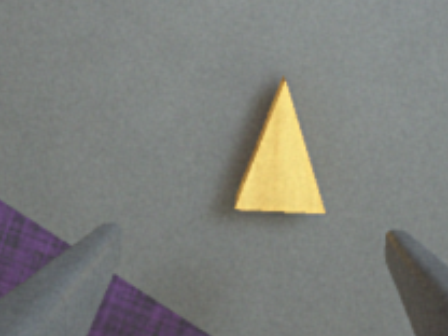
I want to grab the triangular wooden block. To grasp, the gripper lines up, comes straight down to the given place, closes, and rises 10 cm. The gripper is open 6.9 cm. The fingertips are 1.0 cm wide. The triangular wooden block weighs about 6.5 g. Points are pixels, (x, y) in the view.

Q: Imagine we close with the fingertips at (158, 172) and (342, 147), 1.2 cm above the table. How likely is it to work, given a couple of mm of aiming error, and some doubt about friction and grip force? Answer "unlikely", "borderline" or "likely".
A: borderline
